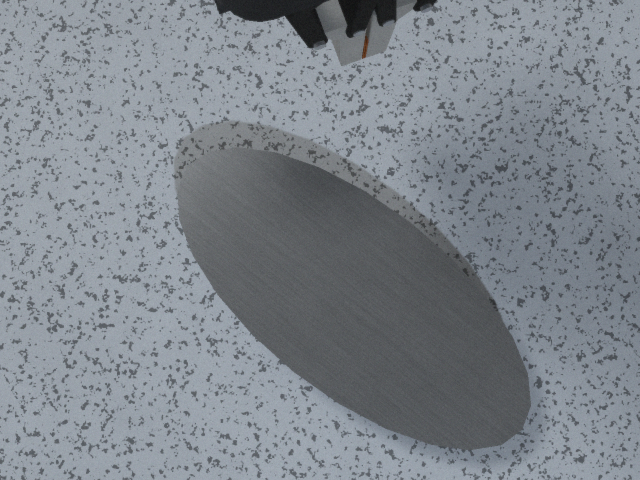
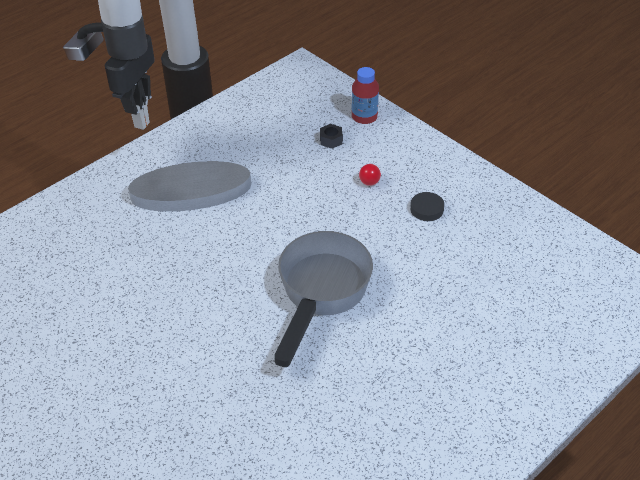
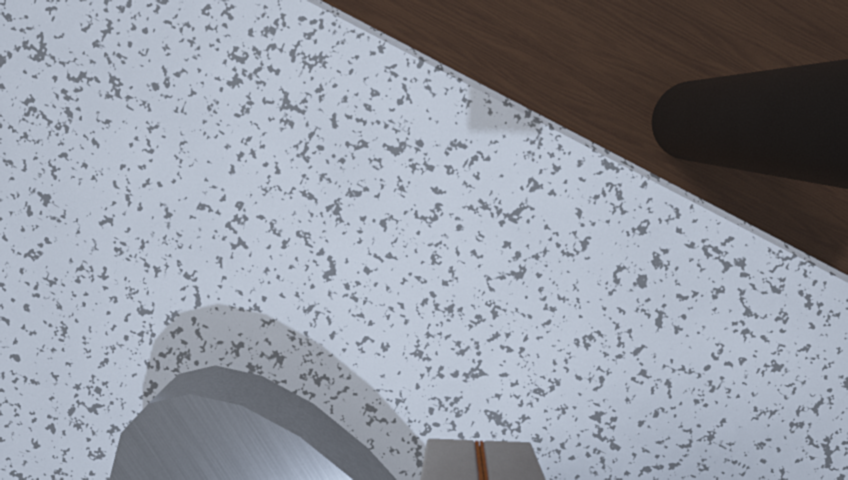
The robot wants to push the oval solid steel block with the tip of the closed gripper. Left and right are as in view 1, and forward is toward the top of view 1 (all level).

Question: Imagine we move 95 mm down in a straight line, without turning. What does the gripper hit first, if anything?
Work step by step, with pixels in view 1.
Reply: Path of the gripper's tip: [356, 39] to [348, 100]
Height above the table: 86 mm to -9 mm
After 86 mm, a finger hits the table at [344, 79].
Answer: The table
